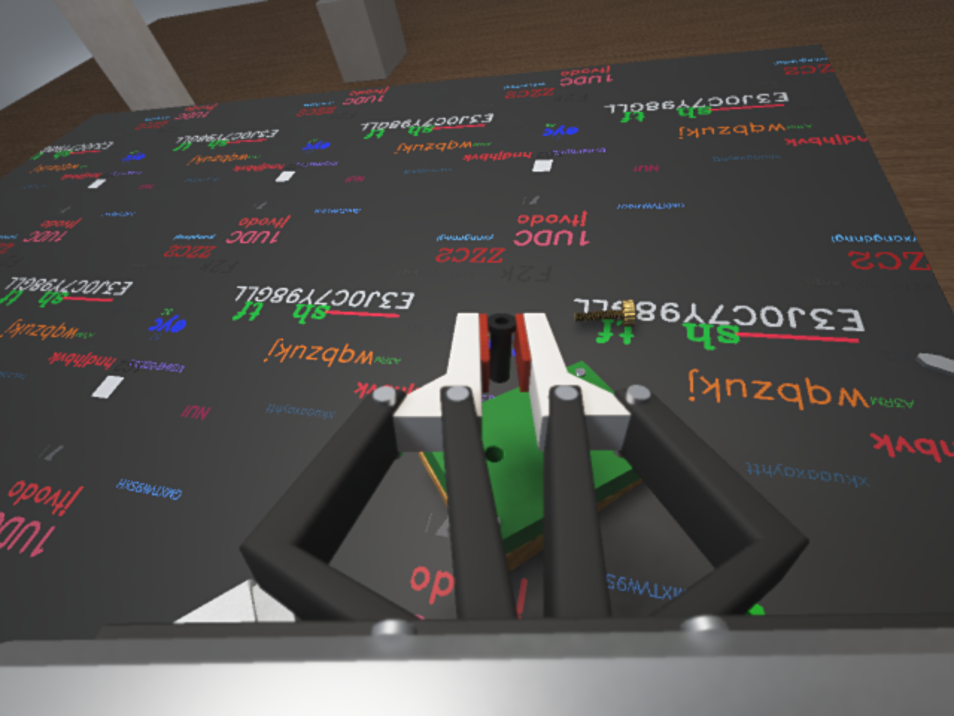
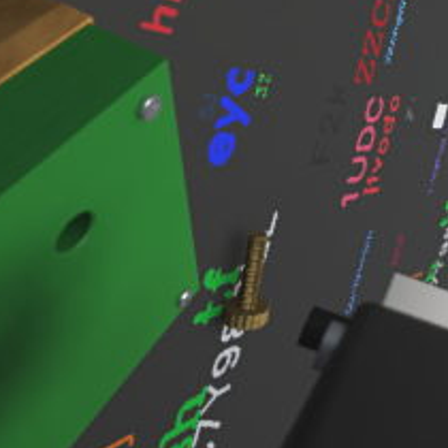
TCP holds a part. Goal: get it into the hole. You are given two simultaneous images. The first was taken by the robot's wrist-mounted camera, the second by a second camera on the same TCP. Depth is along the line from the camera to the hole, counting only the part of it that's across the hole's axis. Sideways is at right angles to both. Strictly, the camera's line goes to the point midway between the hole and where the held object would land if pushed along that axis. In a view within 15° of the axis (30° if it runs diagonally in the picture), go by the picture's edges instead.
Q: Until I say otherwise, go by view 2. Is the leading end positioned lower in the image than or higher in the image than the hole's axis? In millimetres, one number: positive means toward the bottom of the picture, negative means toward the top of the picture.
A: -1.7
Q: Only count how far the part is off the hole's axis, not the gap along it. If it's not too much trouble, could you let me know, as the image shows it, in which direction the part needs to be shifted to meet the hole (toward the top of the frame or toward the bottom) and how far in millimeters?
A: Toward the bottom of the frame, 1.7 mm
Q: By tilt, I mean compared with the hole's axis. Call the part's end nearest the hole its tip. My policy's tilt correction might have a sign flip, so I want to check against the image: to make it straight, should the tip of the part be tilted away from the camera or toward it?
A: The tip should be tilted away from the camera.
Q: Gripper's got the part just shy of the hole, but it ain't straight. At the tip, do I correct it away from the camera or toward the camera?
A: Away
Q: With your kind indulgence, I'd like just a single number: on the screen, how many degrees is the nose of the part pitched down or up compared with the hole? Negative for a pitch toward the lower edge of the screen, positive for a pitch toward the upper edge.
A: -6°
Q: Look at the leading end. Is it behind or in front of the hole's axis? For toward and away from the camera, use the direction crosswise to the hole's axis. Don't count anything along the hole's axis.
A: Behind
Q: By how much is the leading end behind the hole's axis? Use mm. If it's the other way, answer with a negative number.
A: 1.9
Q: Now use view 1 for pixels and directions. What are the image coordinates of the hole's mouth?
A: (494, 453)
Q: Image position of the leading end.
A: (499, 376)
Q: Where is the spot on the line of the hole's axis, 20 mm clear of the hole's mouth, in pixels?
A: (497, 416)
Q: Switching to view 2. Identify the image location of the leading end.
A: (305, 325)
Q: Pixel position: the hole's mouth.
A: (76, 233)
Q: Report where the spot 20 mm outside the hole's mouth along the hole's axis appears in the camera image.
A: (201, 291)
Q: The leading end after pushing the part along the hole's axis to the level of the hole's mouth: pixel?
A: (89, 225)
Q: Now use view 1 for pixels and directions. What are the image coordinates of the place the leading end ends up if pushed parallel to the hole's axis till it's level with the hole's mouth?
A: (493, 447)
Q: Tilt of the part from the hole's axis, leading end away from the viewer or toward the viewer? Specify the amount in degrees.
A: Toward, 8 degrees
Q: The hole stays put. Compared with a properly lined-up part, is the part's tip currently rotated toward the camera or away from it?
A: The tip is rotated 8° toward the camera.
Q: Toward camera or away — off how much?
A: 2.6 mm away from the camera.
